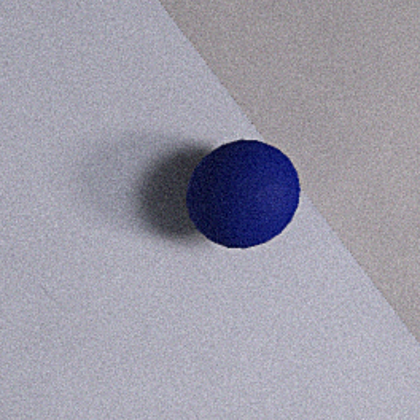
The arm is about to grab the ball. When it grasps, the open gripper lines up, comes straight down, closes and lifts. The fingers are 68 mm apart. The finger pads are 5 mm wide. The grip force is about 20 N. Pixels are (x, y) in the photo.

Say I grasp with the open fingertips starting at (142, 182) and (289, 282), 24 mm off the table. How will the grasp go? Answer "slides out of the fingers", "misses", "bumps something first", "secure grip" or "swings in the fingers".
slides out of the fingers
